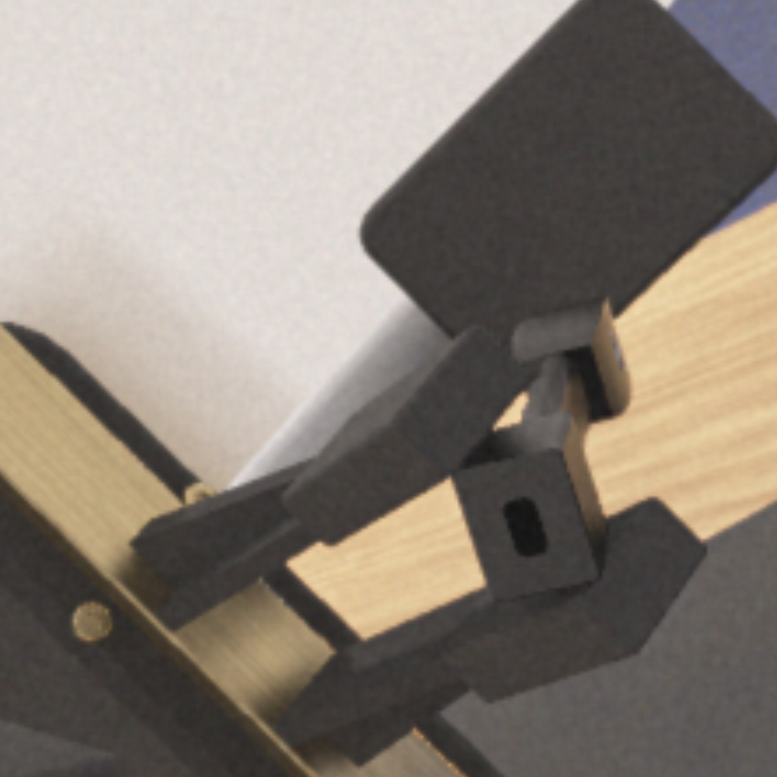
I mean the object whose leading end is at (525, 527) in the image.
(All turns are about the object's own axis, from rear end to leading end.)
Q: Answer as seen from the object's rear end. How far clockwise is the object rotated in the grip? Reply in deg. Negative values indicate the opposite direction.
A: -28
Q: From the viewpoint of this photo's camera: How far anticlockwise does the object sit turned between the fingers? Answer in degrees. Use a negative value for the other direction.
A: -28
